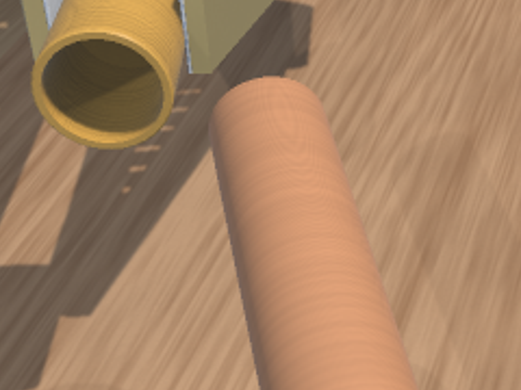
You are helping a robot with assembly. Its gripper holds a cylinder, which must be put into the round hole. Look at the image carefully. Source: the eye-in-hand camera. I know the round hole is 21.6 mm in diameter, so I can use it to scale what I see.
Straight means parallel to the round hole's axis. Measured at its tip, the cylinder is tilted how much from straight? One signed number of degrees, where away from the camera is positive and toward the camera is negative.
-3°
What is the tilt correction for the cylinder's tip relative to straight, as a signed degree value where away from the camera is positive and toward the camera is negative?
+3°
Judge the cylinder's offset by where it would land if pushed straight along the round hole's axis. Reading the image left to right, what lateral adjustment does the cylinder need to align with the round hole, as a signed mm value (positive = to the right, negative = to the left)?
-29.6 mm
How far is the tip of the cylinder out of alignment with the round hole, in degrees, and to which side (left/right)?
11 degrees, left
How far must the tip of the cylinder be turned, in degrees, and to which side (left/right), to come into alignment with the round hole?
11 degrees, right
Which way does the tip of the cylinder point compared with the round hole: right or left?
Left
